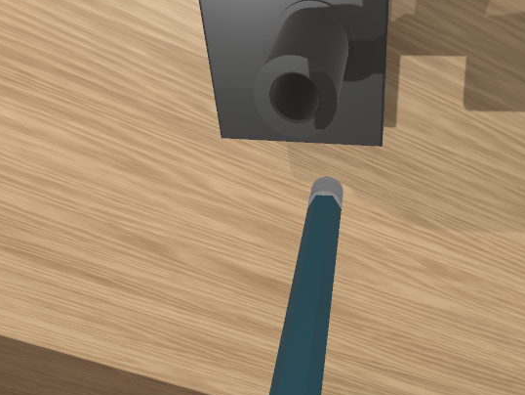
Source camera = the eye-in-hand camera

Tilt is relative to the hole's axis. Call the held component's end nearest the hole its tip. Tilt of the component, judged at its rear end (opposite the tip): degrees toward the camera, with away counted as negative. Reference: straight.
5°
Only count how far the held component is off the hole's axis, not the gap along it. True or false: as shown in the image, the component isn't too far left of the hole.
True
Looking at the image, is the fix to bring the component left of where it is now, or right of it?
The fix is to bring it left.
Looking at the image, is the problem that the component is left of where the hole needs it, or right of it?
It's right of it.
